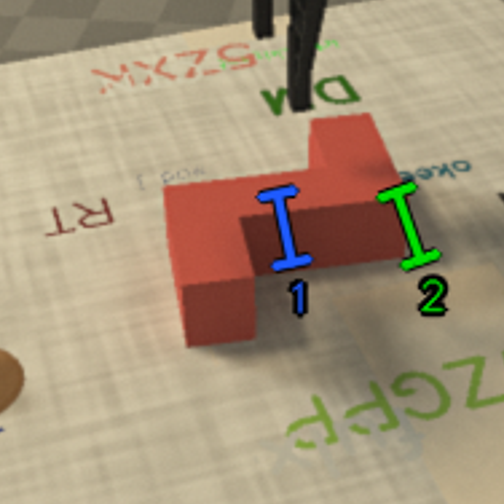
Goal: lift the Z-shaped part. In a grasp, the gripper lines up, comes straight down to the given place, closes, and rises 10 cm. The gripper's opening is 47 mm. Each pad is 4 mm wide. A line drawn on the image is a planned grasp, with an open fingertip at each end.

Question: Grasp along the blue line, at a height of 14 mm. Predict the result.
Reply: It's held firmly, and lifts cleanly.
